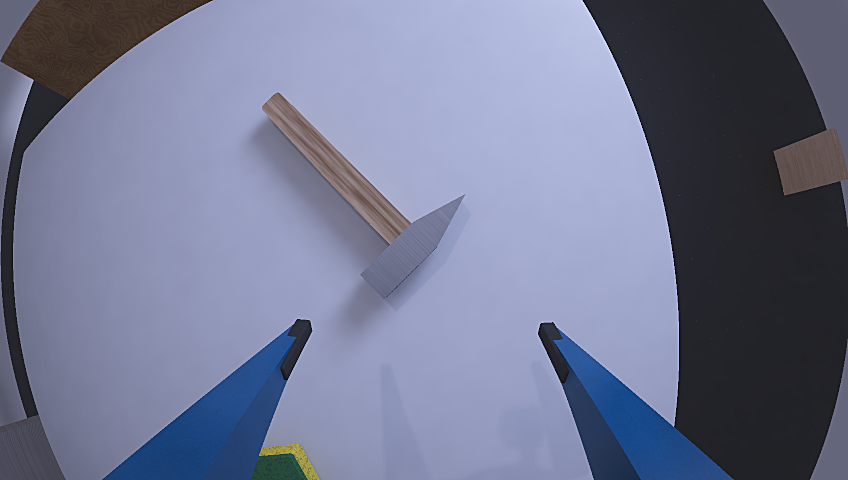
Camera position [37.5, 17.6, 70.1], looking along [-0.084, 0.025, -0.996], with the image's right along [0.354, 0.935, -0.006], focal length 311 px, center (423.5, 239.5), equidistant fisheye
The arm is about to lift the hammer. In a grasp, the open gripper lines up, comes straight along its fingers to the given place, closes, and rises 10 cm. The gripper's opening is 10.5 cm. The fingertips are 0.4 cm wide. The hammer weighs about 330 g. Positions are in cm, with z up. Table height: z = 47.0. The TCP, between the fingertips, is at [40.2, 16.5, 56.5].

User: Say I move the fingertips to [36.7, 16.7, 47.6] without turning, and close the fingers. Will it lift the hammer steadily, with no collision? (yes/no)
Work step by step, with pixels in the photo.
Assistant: Open fingertips: [340, 259] and [482, 261]
Their height above the table: 0.6 cm
Way in: clear.
The fingers overlap it by 2.0 cm from their tips.
Width at the pads: 3.9 cm
Once gripped, the pads press on it about 5° from head-on.
Weight: about 330 g
Center of mass: [400, 239]
The pads can hold that.
Answer: yes

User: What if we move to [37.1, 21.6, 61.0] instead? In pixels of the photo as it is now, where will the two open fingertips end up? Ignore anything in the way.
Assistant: [372, 203] and [663, 213]

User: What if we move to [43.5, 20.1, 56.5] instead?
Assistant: [409, 368] and [615, 355]

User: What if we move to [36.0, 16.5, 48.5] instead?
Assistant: [331, 250] and [478, 252]

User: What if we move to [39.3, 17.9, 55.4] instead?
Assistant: [337, 297] and [549, 298]

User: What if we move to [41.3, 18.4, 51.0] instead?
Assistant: [374, 317] and [539, 316]

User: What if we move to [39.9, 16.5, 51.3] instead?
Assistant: [339, 307] and [508, 309]

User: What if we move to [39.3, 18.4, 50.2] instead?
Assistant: [366, 287] and [526, 288]

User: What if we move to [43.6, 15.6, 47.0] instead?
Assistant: [361, 349] and [498, 350]
